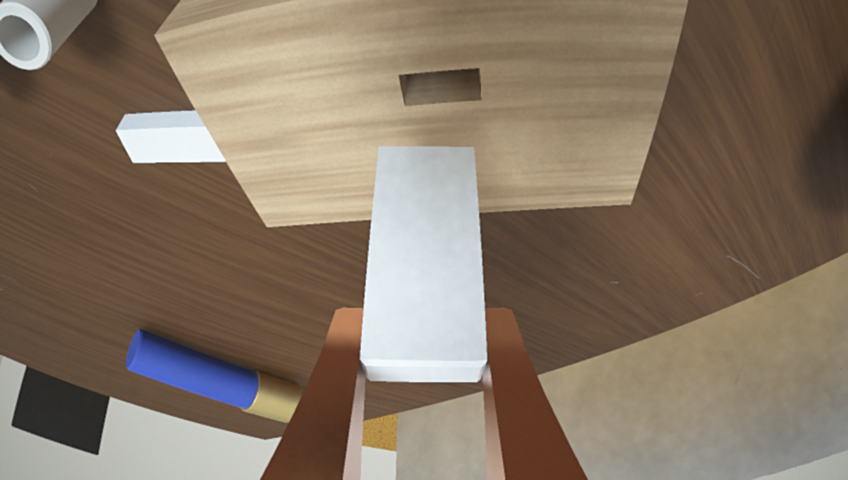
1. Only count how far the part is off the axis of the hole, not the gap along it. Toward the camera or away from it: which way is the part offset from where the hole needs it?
Toward
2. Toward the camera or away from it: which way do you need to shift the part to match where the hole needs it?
Away
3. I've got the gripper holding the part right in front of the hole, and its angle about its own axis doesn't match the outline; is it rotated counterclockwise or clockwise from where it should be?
It's rotated 7° clockwise from where it should be.
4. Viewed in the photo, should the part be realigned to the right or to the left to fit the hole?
Right
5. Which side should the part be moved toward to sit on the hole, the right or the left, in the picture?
right
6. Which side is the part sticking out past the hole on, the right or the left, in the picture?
left
